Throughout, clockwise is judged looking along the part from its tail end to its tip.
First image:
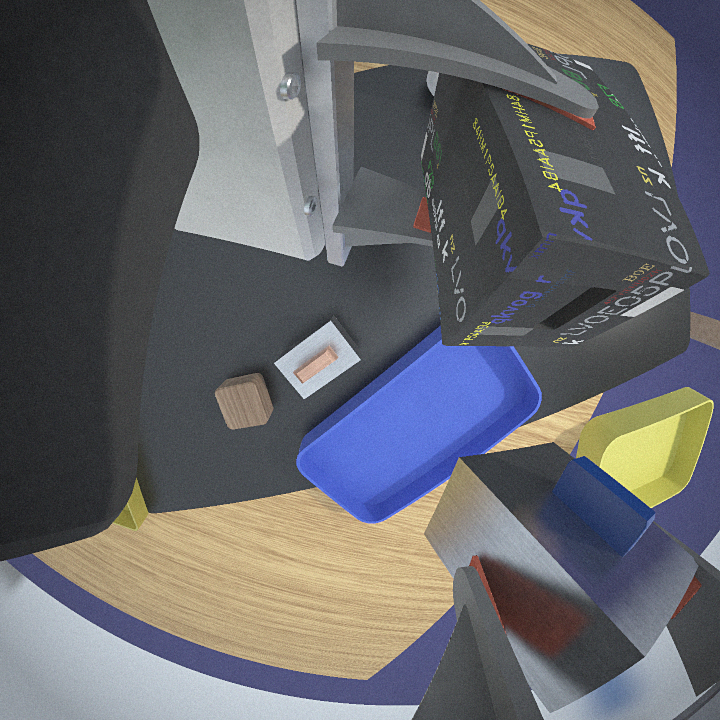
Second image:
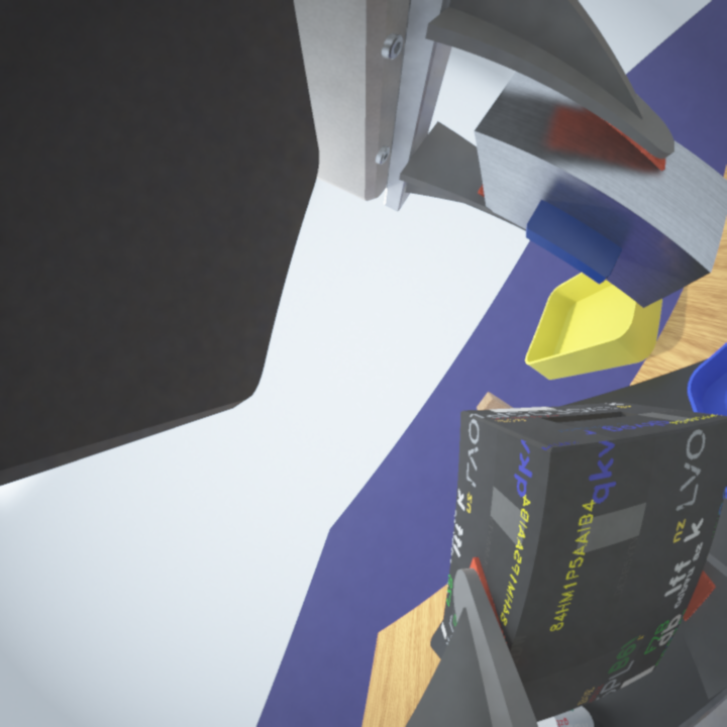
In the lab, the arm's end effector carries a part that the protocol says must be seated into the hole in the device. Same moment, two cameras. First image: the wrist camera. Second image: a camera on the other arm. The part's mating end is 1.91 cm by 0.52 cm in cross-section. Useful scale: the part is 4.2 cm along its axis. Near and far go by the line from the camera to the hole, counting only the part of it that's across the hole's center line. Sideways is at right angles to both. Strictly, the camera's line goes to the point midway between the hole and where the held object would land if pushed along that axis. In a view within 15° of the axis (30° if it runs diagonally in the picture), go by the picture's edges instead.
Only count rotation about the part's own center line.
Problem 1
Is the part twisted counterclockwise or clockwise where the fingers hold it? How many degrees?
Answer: 20° clockwise
